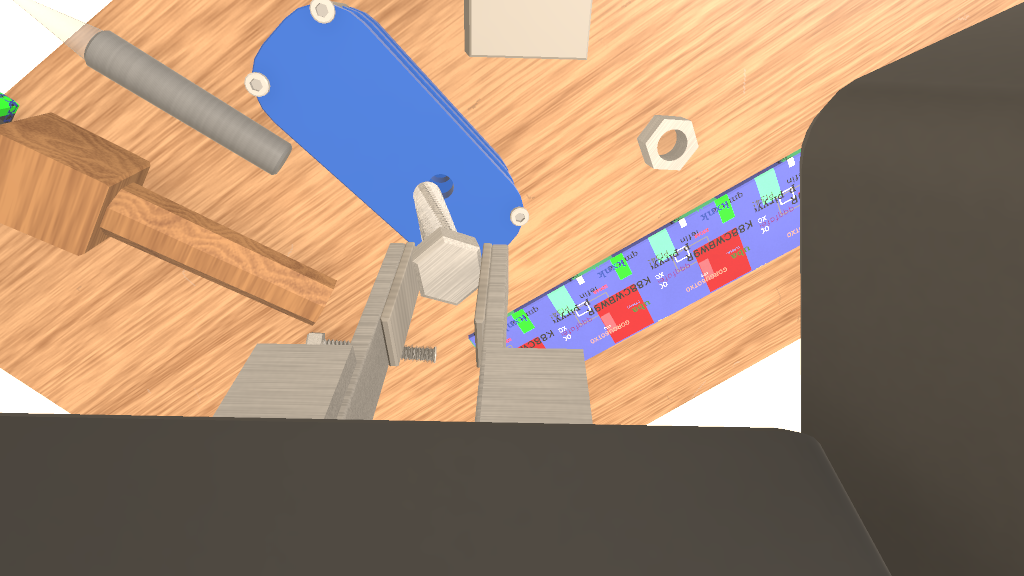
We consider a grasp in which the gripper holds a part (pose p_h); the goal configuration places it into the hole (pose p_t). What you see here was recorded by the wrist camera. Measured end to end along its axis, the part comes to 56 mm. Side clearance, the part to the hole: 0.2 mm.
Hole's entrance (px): (440, 186)
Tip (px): (427, 194)
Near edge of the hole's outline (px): (441, 174)
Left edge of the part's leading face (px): (413, 194)
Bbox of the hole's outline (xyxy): [427, 174, 453, 199]
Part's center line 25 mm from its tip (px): (435, 222)
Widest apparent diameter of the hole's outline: 26 px
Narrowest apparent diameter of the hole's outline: 25 px
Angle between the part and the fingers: 18°
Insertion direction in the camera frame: [-0.13, -0.46, 0.88]
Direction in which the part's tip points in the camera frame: [-0.22, -0.42, 0.88]
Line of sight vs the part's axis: 15°
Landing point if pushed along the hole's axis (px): (428, 174)
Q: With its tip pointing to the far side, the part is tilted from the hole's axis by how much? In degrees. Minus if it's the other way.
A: 3
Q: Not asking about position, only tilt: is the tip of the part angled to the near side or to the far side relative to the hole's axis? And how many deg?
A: Far side, 3°
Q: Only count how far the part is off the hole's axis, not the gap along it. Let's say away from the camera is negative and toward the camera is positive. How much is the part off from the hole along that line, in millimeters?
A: +3.8 mm
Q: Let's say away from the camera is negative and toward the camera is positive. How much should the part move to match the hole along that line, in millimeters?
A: -3.8 mm
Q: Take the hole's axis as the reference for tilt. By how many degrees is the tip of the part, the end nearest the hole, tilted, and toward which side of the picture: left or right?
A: 5° to the left
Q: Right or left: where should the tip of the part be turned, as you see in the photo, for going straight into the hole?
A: right
